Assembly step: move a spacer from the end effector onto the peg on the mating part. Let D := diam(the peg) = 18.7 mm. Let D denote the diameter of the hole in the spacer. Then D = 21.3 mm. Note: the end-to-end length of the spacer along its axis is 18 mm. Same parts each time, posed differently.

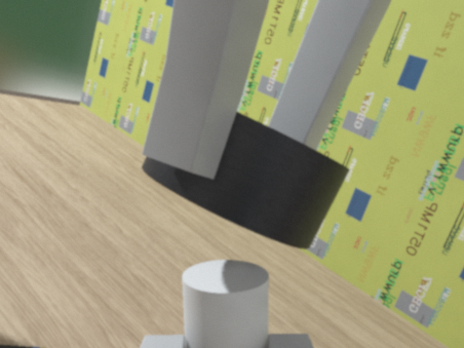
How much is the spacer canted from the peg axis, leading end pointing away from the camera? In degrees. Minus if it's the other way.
-9
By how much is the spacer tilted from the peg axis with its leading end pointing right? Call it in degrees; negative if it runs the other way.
-27
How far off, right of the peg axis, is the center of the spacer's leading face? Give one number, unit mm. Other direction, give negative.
0.3
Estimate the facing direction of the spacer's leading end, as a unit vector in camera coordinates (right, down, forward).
[-0.43, 0.89, 0.17]
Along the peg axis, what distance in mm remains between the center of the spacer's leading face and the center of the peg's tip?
13.8 mm

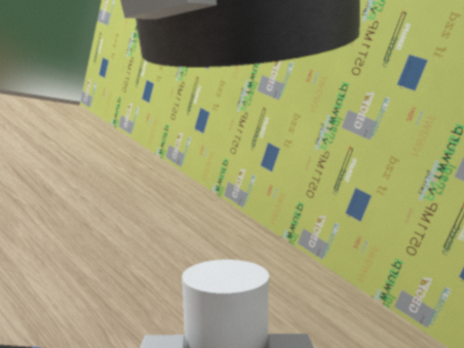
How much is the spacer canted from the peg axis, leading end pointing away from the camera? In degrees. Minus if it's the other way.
8
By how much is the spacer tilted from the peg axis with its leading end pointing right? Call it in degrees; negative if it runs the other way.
4
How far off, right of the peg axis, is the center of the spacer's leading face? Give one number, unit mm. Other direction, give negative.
5.1
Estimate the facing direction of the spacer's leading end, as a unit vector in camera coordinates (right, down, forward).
[0.10, 0.88, 0.46]
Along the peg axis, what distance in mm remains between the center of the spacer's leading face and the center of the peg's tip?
47.1 mm

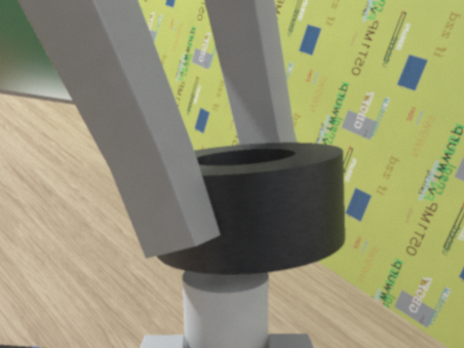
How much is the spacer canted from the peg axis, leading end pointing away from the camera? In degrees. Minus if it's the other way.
-3
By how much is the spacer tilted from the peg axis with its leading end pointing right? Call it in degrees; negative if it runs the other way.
4
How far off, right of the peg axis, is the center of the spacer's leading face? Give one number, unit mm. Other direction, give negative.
5.1
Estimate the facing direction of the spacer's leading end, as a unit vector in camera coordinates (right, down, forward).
[0.09, 0.95, 0.29]
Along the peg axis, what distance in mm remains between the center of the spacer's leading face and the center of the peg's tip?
7.2 mm

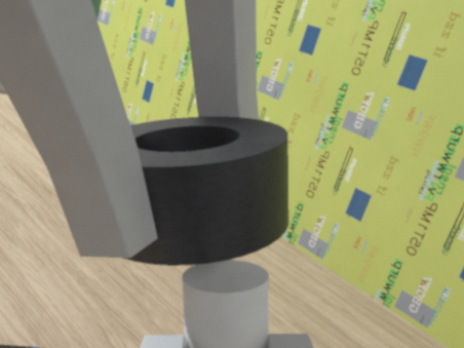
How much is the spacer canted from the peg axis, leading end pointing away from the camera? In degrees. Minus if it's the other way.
4
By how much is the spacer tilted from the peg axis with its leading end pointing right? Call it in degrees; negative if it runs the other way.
2
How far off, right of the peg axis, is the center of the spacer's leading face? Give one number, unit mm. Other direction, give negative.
-6.6
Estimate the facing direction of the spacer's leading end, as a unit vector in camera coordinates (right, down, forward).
[0.06, 0.91, 0.40]
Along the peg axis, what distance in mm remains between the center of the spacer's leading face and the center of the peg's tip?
11.7 mm

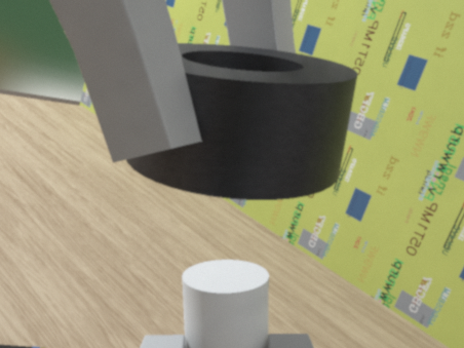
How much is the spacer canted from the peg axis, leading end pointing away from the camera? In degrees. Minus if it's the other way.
6
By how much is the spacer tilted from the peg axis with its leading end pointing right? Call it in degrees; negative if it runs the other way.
-6
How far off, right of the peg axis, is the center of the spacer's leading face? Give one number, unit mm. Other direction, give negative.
1.7
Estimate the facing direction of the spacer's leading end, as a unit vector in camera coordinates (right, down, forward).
[-0.08, 0.90, 0.43]
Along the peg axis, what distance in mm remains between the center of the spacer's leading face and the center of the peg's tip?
26.4 mm
